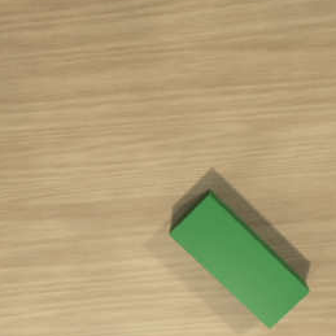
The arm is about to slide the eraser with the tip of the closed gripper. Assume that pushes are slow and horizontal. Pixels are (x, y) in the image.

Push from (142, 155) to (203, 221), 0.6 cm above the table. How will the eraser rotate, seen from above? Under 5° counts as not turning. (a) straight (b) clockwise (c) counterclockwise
a
